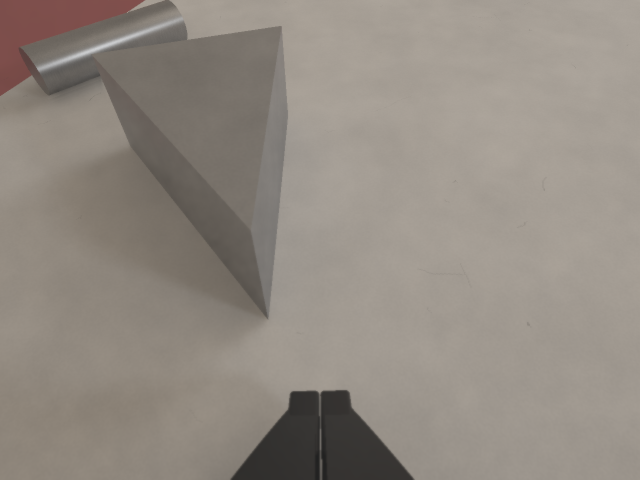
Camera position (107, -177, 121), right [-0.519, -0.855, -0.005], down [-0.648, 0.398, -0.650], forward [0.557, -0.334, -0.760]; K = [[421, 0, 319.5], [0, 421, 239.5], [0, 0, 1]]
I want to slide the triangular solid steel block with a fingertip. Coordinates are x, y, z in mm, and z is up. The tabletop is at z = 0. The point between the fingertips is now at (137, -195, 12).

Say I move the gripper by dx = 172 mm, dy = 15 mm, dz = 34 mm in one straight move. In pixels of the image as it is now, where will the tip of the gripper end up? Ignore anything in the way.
(66, 31)

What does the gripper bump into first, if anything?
The triangular solid steel block
